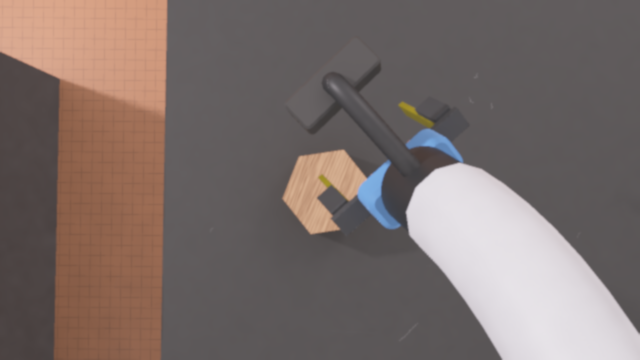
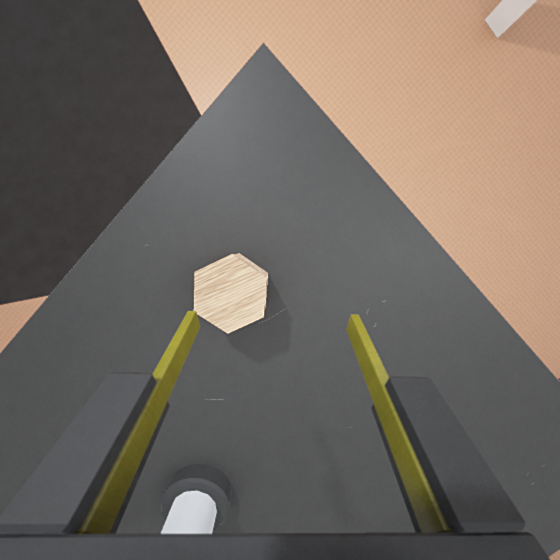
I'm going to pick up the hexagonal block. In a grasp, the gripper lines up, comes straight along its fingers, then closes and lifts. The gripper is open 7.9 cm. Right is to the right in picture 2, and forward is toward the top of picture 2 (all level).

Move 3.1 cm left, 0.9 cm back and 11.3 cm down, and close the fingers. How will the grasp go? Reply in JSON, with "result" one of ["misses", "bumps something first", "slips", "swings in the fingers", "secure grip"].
{"result": "bumps something first"}
